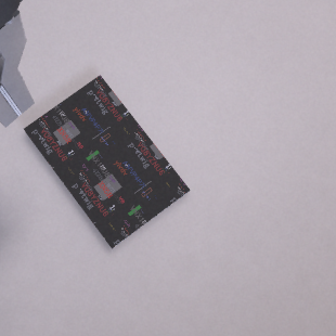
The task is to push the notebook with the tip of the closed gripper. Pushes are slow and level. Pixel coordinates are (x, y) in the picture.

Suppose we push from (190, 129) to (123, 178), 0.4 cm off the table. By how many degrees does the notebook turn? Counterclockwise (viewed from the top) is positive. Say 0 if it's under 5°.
-19

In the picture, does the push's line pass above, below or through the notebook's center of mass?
Below it

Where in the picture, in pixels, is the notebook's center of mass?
(106, 160)

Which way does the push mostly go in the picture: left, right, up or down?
left
